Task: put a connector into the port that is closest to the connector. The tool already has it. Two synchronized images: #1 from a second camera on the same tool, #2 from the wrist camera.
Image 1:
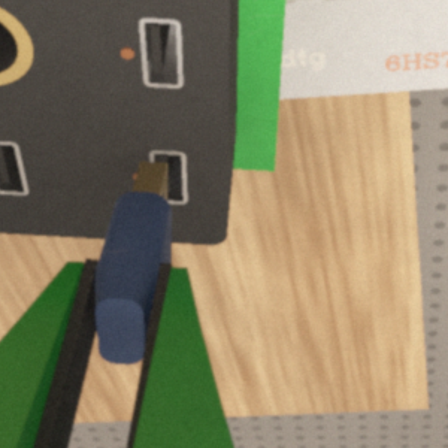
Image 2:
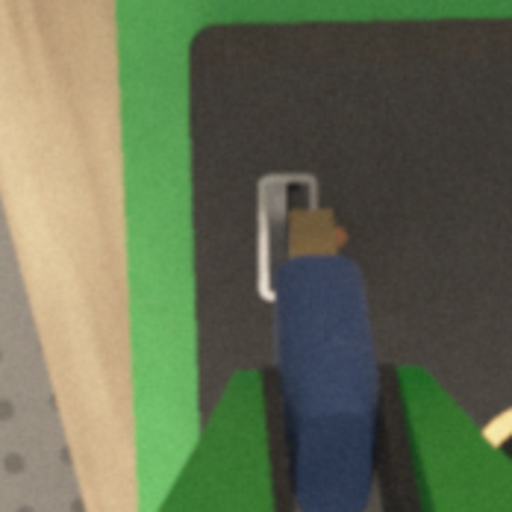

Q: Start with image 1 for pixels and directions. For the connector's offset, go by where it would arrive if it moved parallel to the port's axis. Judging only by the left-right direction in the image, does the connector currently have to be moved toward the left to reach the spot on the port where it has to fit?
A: No
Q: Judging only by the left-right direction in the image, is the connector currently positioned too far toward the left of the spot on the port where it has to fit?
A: Yes
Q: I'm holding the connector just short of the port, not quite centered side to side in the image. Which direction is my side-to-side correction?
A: Rightward.
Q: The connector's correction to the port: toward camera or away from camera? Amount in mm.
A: Away from camera, 0.8 mm.
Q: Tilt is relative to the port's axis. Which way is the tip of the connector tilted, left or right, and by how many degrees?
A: Right, 2 degrees
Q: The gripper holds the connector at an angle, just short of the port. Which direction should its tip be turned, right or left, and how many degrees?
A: Left, 2 degrees
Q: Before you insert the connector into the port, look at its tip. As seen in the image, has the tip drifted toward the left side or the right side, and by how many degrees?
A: The right side, 2 degrees
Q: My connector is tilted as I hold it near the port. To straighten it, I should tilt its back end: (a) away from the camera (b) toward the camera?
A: a
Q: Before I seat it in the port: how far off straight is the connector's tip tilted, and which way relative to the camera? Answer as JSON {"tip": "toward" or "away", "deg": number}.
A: {"tip": "away", "deg": 15}
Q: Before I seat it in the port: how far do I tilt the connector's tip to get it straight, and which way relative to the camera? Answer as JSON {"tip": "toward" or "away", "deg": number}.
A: {"tip": "toward", "deg": 15}
